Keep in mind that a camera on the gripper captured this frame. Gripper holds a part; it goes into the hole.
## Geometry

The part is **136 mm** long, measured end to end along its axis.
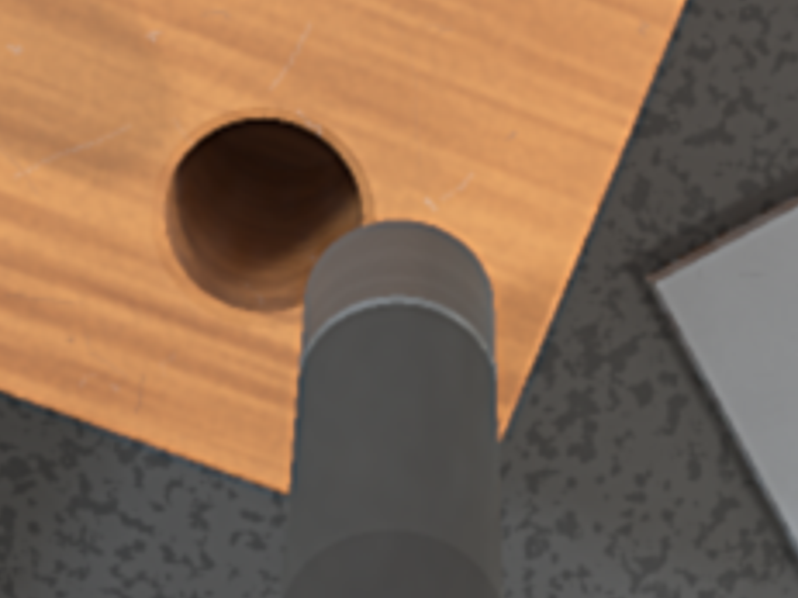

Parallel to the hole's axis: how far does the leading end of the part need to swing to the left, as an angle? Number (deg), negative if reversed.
-1
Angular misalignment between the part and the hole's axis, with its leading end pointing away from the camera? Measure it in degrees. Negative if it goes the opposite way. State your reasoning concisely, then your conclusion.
Leading end at (399, 301)
30 mm back along its center line: (394, 521)
If it were straight, that would be at (391, 457)
The difference has a component of 64.4 px further from the camera
At about 15.92 px/mm, that's 64.4 / 15.92 = 4.0 mm
Its tail end leans asin(4.0 / 30) = 8° that way, so its leading end points nearer to the camera
Answer: -8
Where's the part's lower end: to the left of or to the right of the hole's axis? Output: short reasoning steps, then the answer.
Leading end at (399, 301), hole at (263, 219)
Gap along the axis ≈ 16.5 mm
Pushed straight in, it lands at (403, 231)
Its miss has a component of 140.3 px to the right
Scale that way ≈ 13.99 px/mm
Offset = 140.3 / 13.99 = 10.0 mm
Answer: right
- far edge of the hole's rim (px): (252, 315)
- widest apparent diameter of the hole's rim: 201 px
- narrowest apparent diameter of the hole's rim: 194 px
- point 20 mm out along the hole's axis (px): (247, 305)
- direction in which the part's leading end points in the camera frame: [0.02, -0.57, 0.82]
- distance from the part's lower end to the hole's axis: 10.0 mm
